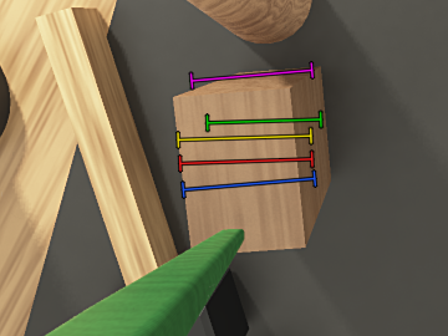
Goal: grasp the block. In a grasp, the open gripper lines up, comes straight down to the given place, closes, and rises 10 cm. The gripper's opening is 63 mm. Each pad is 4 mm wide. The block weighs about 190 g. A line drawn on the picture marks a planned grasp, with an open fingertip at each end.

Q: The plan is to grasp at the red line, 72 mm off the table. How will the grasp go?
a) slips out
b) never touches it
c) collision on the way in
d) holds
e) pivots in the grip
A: d
